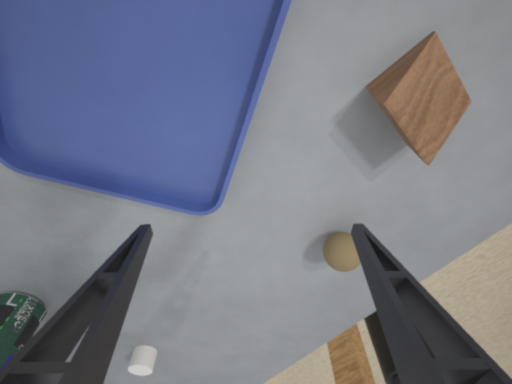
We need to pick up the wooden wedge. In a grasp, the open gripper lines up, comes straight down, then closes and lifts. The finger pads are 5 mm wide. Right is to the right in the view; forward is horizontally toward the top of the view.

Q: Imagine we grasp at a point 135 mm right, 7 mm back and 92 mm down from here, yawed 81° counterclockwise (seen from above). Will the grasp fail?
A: Yes.
